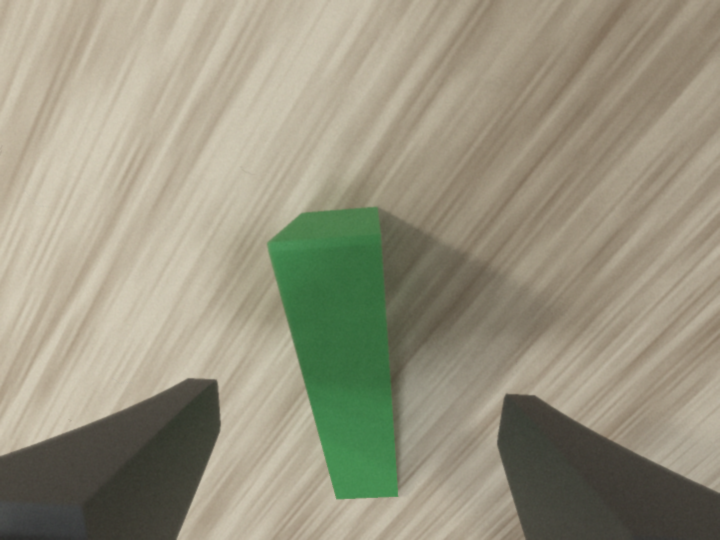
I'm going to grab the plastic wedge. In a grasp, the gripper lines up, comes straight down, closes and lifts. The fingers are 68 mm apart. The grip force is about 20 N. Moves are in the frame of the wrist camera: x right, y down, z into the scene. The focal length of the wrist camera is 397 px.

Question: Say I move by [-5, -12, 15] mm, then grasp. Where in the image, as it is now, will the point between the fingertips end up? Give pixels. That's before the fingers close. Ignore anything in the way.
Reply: [341, 348]

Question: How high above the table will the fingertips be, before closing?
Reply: 22 mm

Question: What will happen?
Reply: It's held firmly, and lifts cleanly.

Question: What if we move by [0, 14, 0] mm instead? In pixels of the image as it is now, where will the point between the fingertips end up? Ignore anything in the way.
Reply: [359, 467]

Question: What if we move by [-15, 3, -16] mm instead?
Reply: [285, 452]

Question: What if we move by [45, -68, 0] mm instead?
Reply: [546, 128]

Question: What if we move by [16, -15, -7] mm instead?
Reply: [429, 357]

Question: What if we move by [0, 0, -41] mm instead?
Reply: [358, 516]
